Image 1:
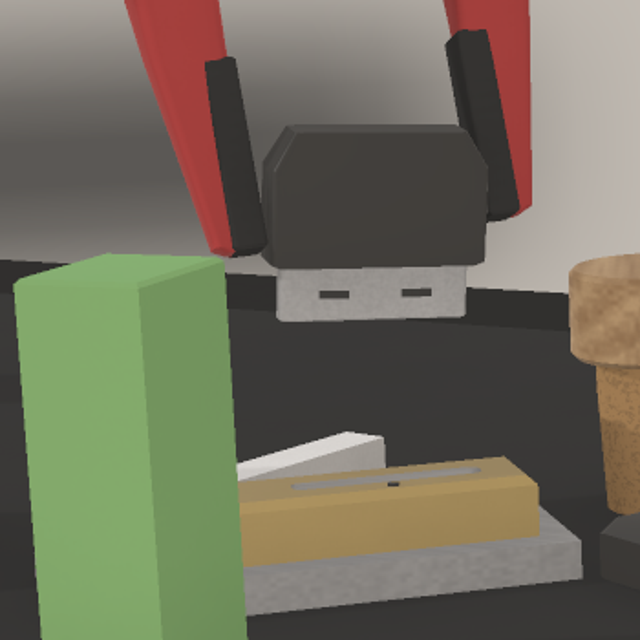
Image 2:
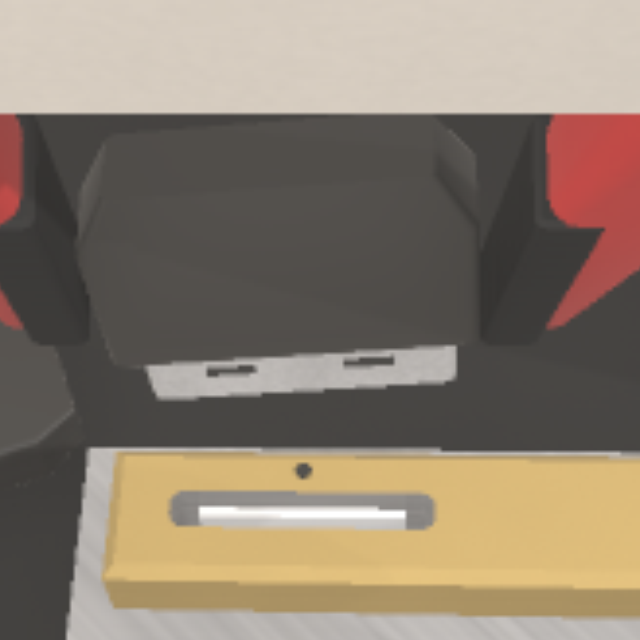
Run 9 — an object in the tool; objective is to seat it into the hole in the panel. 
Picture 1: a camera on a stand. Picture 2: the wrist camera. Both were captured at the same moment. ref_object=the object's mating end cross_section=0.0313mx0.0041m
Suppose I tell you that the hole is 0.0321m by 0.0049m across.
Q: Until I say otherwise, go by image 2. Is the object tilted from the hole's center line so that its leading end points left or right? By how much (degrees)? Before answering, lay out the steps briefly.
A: Leading end at x=304, y=376
30 mm back along its center line: x=267, y=163
If it were straight, that would be at x=288, y=183
The difference has a component of 18.5 px left
At about 11.8 px/mm, that's 18.5 / 11.8 = 1.6 mm
Its back end leans asin(1.6 / 30) = 3° that way, so its leading end points right
Answer: right, 3 deg

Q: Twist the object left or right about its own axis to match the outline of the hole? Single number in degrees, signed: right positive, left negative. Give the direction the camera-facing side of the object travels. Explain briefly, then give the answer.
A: Across its leading end, its midline runs from x=155, y=385 to x=456, y=366
Matched to the hole, that would run from x=155, y=380 to x=456, y=371
So it's rolled about 2° right
Answer: -2

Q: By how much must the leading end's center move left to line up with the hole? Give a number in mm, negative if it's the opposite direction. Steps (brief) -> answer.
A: Leading end at x=304, y=376, hole at x=301, y=509
Gap along the axis ≈ 27.6 mm
Pushed straight in, it lands at x=314, y=500
Its miss has a component of 13.9 px right
Scale that way ≈ 8.32 px/mm
Offset = 13.9 / 8.32 = 1.7 mm
Answer: +1.7

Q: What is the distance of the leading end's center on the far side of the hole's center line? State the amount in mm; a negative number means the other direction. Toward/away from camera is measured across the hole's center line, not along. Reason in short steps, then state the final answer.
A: Image 2: leading end at x=304, y=376, hole at x=301, y=509
Image 1: leading end at x=371, y=316, hole at x=386, y=478
Let g be the gap along the axis, d the offset away from image 2's camera, and s the offset to the right in image 2
s ≈ 1.7 mm
In image 2 it looks 13.6 mm out along the axis: 0.46 g + 0.89 d - 0.01 s = 13.6
In image 1 it looks 26.4 mm out along the axis: 0.97 g - 0.22 d - 0.07 s = 26.4
Solving: g = 27.6 mm, d = 1.0 mm
Answer: +1.0

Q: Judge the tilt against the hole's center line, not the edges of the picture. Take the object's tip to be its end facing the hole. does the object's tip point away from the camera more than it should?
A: no
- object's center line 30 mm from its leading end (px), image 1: x=376, y=134
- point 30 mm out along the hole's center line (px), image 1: x=378, y=300
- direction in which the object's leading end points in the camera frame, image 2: [0.12, 0.50, 0.86]
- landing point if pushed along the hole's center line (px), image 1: x=379, y=480

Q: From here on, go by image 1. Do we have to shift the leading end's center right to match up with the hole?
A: yes

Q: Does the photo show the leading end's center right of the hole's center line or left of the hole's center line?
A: left
